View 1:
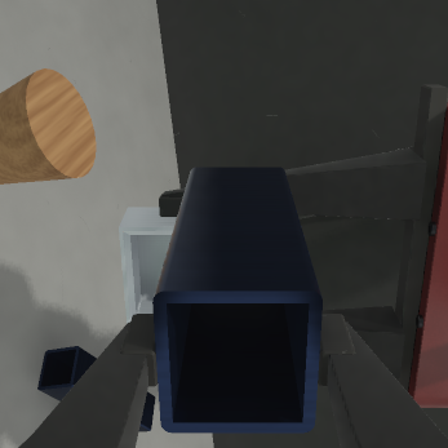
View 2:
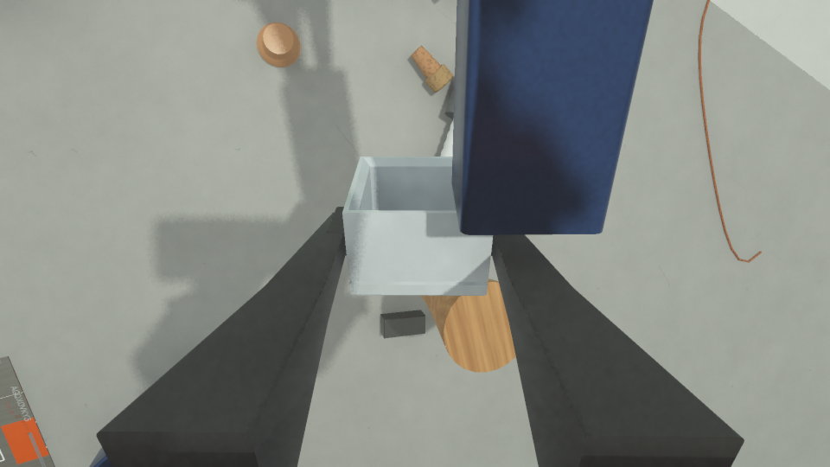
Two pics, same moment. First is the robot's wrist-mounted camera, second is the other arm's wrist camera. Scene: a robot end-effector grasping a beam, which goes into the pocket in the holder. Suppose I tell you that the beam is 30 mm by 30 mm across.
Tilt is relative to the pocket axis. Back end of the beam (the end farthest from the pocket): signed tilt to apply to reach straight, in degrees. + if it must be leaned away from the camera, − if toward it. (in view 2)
-2°
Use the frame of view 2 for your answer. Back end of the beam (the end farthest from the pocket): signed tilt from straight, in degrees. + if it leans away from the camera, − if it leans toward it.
2°
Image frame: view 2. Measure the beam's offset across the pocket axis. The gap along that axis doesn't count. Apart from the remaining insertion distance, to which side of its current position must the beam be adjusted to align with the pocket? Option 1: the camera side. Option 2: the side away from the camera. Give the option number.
2
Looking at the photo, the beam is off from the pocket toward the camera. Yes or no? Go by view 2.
Yes
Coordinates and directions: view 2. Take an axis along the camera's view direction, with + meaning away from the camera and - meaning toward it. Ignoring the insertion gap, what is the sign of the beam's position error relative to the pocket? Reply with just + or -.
-
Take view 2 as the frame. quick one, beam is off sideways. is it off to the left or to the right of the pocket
to the right
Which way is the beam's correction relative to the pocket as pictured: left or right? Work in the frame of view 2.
Left
